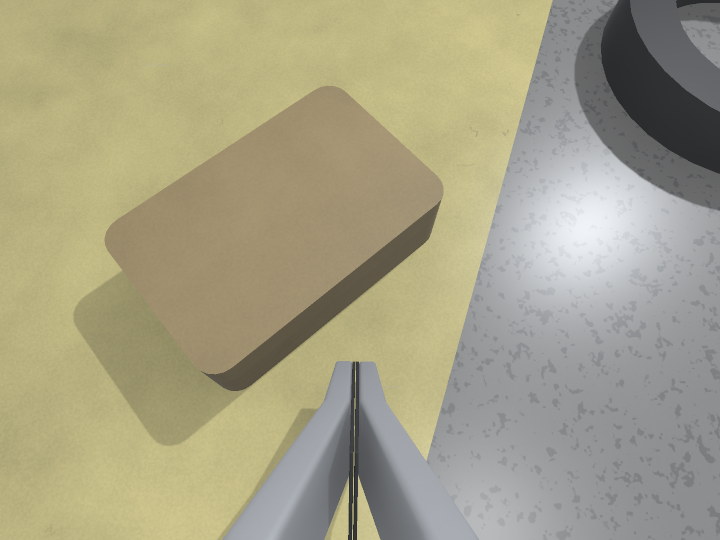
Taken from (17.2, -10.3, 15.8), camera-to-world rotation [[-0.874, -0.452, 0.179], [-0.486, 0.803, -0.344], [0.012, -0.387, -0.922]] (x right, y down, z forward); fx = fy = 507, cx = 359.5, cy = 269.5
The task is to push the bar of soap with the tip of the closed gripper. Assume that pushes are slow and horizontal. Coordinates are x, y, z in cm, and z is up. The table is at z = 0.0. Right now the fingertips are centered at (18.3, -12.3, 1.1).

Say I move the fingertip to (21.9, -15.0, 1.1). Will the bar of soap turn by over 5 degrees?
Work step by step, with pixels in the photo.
The push goes from (355, 396) to (296, 263).
In the photo, it goes mostly up.
The center of mass is at (284, 232).
The push's line passes through the center of mass.
Pushing up, through the center of mass, slides it with almost no turn.
Answer: No

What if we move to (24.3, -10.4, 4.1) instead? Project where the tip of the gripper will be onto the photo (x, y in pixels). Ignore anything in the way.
(96, 319)

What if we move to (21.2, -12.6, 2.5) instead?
(268, 323)
